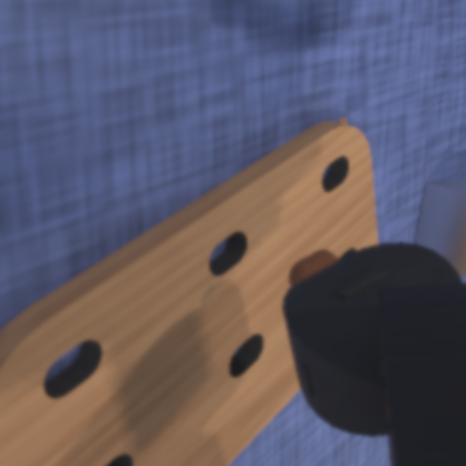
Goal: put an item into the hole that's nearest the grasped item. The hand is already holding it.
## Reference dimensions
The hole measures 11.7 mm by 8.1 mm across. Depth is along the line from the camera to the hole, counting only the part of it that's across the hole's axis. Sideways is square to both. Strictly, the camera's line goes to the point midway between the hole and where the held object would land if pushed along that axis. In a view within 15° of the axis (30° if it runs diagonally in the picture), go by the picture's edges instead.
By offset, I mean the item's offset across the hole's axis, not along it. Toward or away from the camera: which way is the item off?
Toward the camera
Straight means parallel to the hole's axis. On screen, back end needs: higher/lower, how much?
Higher, 13°
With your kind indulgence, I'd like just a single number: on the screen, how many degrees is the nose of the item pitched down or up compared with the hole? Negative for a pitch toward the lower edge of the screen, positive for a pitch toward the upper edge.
+13°
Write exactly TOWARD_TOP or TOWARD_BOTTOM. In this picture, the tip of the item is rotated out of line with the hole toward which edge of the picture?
TOWARD_TOP
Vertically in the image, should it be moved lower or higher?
Lower
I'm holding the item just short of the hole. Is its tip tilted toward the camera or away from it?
Away from the camera.
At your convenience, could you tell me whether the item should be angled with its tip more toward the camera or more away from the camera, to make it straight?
Toward
